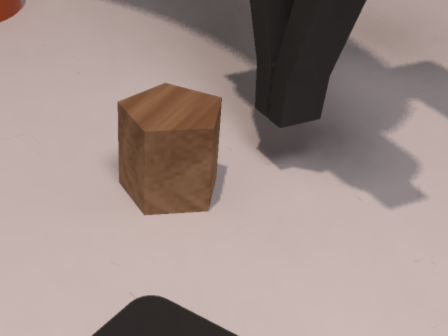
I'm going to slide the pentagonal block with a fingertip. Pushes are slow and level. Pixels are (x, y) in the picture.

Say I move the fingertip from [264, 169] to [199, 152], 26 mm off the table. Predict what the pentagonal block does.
It slides, and turns clockwise by about 25° (seen from above).
